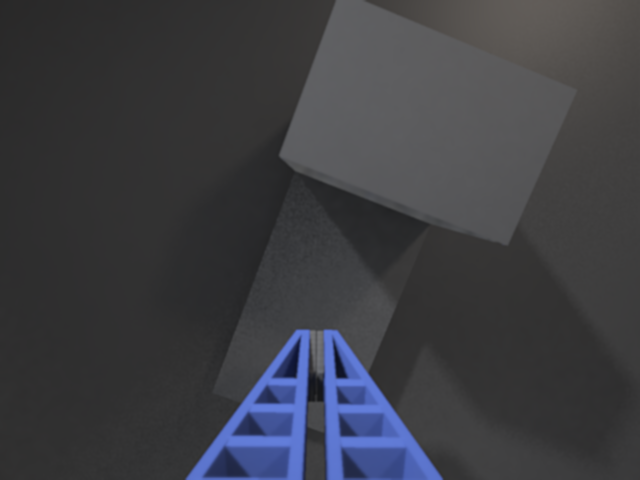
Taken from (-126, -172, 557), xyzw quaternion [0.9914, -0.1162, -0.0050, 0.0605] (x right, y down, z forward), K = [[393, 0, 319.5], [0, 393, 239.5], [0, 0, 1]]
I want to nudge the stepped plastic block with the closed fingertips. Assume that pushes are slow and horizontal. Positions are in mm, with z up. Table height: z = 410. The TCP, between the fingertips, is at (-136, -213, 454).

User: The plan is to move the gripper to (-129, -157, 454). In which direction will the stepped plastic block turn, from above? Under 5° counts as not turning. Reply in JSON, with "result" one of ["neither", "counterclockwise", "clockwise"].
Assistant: {"result": "clockwise"}

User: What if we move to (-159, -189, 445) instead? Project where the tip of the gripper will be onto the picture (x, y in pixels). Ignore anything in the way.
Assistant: (218, 274)

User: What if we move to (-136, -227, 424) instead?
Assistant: (326, 348)

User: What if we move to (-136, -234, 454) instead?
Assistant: (334, 415)

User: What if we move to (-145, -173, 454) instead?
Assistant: (248, 210)

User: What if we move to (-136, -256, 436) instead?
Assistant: (347, 444)
